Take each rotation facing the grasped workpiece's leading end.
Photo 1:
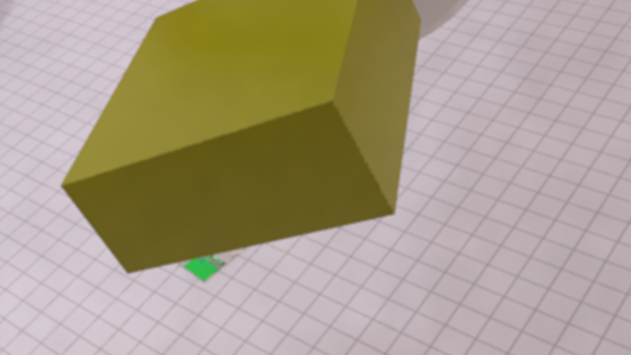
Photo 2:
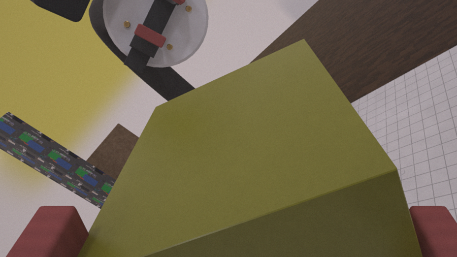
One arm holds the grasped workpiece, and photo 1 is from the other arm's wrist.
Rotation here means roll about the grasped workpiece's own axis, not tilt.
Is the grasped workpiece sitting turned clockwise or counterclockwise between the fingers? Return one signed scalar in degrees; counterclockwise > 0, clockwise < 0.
-26
